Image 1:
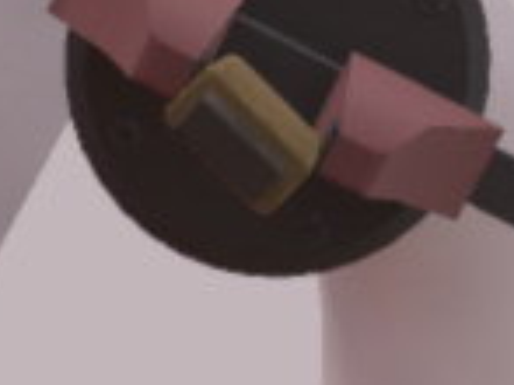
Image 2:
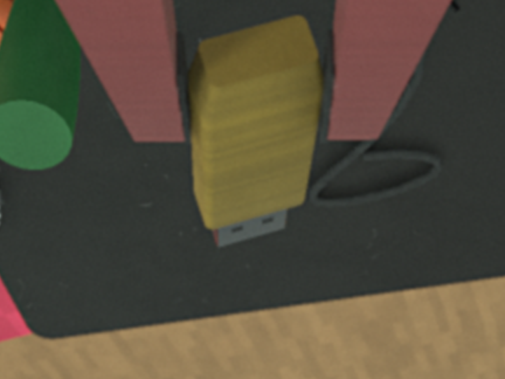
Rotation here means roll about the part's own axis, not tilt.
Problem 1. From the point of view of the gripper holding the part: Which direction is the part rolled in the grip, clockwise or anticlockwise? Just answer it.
anticlockwise

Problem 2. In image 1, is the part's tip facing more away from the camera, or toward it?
toward
